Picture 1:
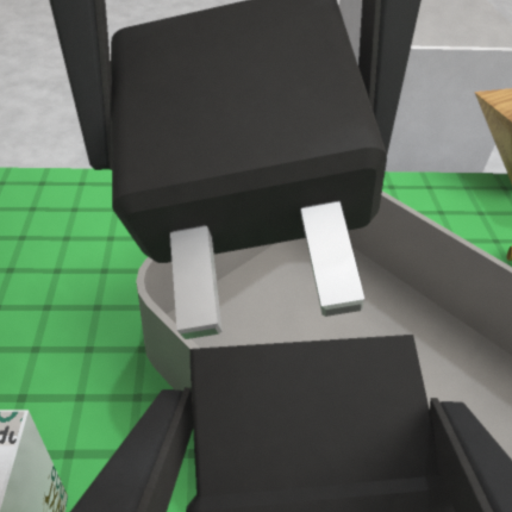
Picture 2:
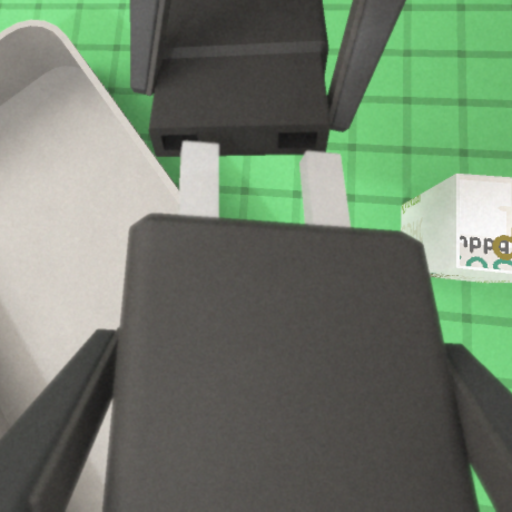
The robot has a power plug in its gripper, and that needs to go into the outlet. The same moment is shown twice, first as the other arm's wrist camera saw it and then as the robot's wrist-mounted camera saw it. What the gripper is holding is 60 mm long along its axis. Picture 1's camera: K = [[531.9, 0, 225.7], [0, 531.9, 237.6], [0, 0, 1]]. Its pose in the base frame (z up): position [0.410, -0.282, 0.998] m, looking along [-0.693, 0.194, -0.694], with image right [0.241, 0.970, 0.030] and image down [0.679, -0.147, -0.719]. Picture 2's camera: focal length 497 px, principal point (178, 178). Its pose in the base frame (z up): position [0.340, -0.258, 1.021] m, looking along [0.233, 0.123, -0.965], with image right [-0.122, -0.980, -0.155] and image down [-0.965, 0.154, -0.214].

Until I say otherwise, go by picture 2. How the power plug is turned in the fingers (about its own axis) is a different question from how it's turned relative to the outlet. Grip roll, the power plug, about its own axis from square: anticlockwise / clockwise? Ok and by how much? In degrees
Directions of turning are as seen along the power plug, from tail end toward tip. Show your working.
Across its tip, its midline runs from (182, 145) to (336, 157)
Square in the fingers, that would run from (182, 154) to (340, 148)
So it's rolled about 13° clockwise
Answer: Clockwise, 13 degrees
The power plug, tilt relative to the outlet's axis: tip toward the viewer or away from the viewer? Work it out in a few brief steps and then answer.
If it were straight, the power plug would be seen about 52° from end-on
It's seen about 58° from end-on
Its tail end leans 58 - 52 = 6° away from the viewer, so its tip points toward the viewer
Answer: Toward
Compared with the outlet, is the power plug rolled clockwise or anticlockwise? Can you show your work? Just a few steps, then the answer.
Across its tip, its midline runs from (182, 145) to (336, 157)
Matched to the outlet, that would run from (182, 154) to (340, 148)
So it's rolled about 13° clockwise
Answer: Clockwise
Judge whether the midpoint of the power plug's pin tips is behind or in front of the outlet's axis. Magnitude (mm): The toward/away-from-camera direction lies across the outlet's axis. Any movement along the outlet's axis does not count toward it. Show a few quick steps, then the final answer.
Picture 2: tip at (259, 151), outlet at (237, 141)
Picture 1: tip at (270, 322), outlet at (298, 347)
Let g be the gap along the axis, d the offset away from picture 2's camera, and s the offset to the right in picture 2
s ≈ 4.1 mm
In picture 2 it looks 1.8 mm out along the axis: 0.77 g + 0.63 d - 0.02 s = 1.8
In picture 1 it looks 4.1 mm out along the axis: 0.98 g - 0.18 d + 0.04 s = 4.1
Solving: g = 3.7 mm, d = -1.6 mm
Answer: In front, 1.6 mm
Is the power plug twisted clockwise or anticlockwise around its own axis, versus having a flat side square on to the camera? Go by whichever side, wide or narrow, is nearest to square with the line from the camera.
Clockwise
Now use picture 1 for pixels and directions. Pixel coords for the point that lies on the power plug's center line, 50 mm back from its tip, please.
(232, 82)
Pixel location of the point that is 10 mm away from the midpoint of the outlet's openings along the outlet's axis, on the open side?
(290, 285)
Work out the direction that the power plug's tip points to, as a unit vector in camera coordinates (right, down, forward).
[0.11, 0.87, -0.48]
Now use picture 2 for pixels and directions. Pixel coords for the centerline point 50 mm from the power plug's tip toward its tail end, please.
(274, 471)
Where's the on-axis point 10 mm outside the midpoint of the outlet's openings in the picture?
(237, 185)
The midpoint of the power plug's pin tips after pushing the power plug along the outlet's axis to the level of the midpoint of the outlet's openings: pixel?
(259, 135)
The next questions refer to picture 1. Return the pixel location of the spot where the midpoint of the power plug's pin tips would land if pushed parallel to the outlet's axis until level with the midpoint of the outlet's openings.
(273, 347)
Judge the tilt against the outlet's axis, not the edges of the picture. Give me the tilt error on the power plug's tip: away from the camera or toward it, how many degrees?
Toward the camera, 6°
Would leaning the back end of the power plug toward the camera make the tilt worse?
No
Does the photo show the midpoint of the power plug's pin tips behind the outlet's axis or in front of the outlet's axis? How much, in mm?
In front, 2.4 mm
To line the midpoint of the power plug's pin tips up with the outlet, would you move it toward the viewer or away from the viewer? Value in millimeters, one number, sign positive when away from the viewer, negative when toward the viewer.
2.4
